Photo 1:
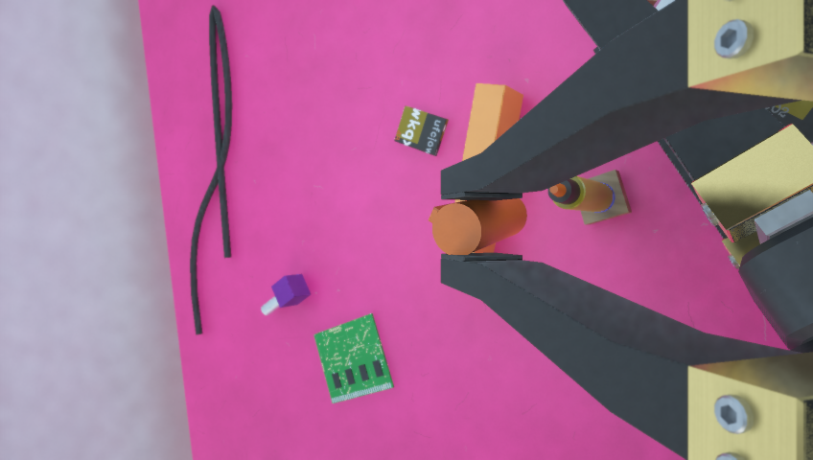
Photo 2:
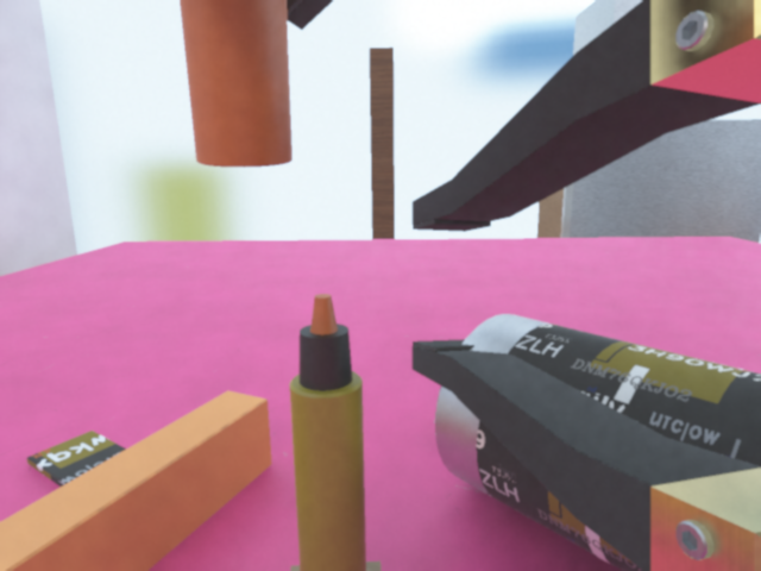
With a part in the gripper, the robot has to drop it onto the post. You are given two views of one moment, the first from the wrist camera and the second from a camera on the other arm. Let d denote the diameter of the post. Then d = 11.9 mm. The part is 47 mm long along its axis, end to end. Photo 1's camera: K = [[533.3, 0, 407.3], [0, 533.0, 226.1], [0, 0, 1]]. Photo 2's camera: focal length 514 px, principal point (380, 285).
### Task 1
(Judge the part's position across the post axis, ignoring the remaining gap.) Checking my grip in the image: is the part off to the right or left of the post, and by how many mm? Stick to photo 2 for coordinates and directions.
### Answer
Left, 14 mm
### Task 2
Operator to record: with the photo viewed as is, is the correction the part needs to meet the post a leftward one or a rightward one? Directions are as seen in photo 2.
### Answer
Rightward
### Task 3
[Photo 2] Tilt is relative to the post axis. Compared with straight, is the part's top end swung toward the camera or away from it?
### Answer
The top end is swung toward the camera.
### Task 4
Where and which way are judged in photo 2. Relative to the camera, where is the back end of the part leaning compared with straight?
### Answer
Toward the camera
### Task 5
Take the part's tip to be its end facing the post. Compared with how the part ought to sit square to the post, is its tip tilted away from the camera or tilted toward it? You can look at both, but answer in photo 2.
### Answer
Away from the camera
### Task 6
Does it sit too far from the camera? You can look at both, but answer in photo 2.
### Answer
No.
